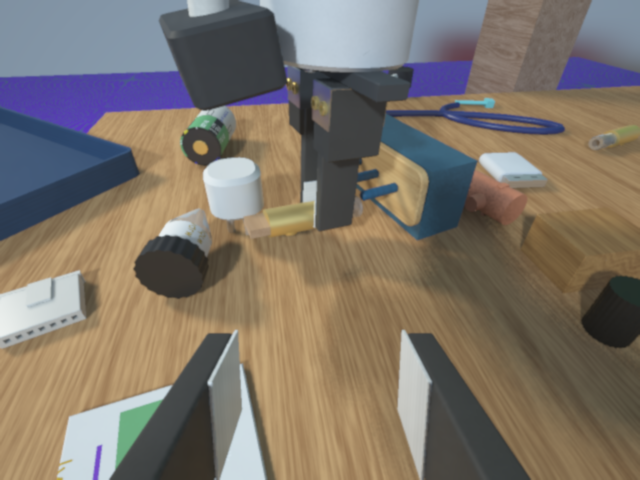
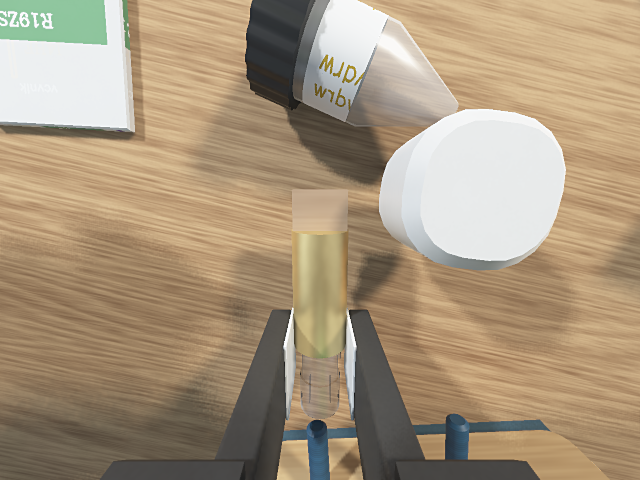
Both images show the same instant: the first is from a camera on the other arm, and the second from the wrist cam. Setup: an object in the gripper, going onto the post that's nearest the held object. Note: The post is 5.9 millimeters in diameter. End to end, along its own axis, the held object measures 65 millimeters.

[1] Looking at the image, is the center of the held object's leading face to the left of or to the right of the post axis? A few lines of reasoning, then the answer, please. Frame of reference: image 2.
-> Leading end at [320, 402], post at [316, 425]
Gap along the axis ≈ 1.1 mm
Pushed straight on, it lands at [320, 405]
Its miss has a component of 4.9 px to the right
Scale that way ≈ 3.34 px/mm
Offset = 4.9 / 3.34 = 1.5 mm
=> Right
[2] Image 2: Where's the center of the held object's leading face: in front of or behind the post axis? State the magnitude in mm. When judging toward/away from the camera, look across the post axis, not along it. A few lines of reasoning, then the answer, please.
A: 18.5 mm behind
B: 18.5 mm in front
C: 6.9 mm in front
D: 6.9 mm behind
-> Image 2: leading end at [320, 402], post at [316, 425]
Image 1: leading end at [357, 206], post at [361, 196]
Let g be the gap along the axis, d the offset away from image 2's camera, and s the offset to the right in image 2
s ≈ 1.5 mm
In image 2 it looks 5.6 mm out along the axis: 0.71 g + 0.71 d - 0.01 s = 5.6
In image 1 it looks 5.1 mm across the axis (down is positive): 0.85 d - 0.53 s = 5.1
Solving: g = 1.0 mm, d = 6.9 mm
=> D
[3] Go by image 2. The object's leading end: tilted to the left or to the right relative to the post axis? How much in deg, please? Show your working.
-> Leading end at [320, 402]
50 mm back along its center line: [320, 247]
If it were straight, that would be at [309, 245]
The difference has a component of 9.7 px to the right
At about 3.61 px/mm, that's 9.7 / 3.61 = 2.7 mm
Its rear end leans asin(2.7 / 50) = 3° that way, so its leading end points to the left
=> Left, 3°
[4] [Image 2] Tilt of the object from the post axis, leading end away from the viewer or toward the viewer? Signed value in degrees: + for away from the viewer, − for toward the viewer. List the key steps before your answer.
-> Leading end at [320, 402]
50 mm back along its center line: [320, 247]
If it were straight, that would be at [309, 245]
The difference has a component of 1.7 px toward the viewer
At about 0.68 px/mm, that's 1.7 / 0.68 = 2.5 mm
Its rear end leans asin(2.5 / 50) = 3° that way, so its leading end points away from the viewer
=> 3
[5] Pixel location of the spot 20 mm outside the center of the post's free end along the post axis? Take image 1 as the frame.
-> [330, 204]
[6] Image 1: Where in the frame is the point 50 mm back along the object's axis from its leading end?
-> [275, 221]
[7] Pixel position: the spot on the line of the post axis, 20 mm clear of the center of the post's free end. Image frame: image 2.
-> [312, 362]
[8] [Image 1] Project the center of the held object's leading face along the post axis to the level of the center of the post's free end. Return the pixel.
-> [359, 205]
